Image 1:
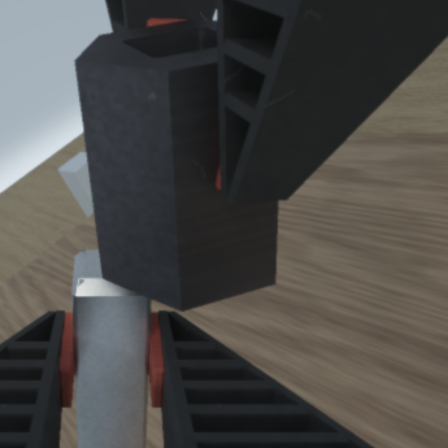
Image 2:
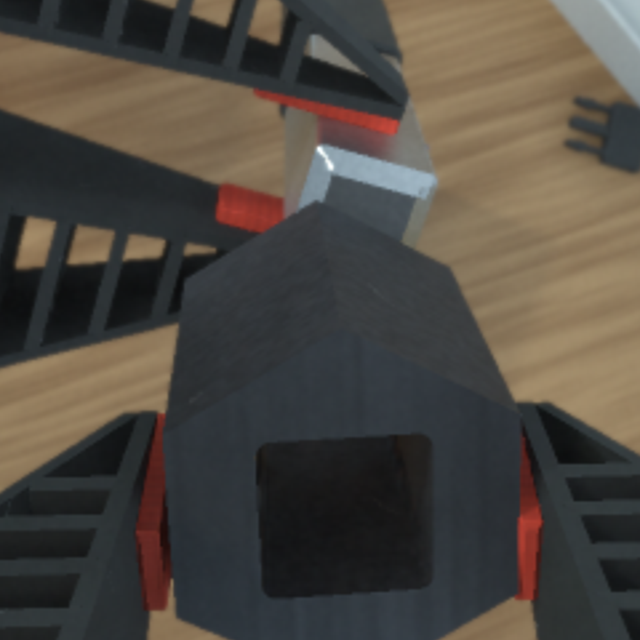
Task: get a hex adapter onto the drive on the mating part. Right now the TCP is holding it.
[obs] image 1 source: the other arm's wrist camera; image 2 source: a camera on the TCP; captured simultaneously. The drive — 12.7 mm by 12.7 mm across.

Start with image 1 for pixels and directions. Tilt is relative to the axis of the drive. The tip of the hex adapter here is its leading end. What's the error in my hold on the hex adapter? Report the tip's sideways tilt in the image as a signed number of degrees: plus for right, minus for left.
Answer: 6°
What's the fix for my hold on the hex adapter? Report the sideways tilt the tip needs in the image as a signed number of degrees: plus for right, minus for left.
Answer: -6°
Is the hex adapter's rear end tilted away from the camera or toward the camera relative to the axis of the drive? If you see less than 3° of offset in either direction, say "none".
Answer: none
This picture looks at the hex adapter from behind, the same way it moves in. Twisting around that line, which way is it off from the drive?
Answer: Counterclockwise.
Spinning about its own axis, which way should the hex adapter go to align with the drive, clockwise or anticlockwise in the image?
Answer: It should go clockwise.
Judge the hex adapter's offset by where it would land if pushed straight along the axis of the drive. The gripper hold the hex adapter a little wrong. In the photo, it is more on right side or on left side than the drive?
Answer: Right side
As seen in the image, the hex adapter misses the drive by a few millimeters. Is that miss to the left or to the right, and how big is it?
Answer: To the right, 13 mm
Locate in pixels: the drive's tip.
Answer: [111, 263]
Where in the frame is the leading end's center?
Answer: [190, 256]
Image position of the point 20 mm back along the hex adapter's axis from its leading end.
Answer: [185, 141]
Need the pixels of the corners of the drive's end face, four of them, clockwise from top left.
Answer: [80, 247], [141, 247], [145, 281], [78, 281]
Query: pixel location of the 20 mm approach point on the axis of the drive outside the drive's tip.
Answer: [111, 149]
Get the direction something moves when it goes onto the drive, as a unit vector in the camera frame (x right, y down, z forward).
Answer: [0.00, 0.88, 0.47]
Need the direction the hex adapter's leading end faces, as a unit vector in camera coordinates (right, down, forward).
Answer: [0.10, 0.88, 0.47]
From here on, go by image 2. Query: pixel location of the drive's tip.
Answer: [361, 225]
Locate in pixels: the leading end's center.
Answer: [320, 343]
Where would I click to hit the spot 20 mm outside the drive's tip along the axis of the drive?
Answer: [375, 314]
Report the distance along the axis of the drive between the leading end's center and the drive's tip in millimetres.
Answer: 2 mm
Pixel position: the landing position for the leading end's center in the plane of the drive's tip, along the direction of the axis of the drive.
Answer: [320, 336]
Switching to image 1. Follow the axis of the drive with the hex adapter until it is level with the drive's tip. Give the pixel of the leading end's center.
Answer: [190, 264]
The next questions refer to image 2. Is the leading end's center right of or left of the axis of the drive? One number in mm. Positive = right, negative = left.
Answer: -5
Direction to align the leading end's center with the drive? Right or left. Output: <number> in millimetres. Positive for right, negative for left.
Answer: 5
